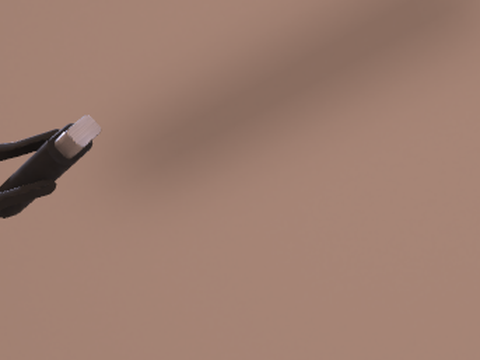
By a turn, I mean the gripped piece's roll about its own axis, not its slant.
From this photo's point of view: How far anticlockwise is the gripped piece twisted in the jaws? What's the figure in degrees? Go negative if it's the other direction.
-28
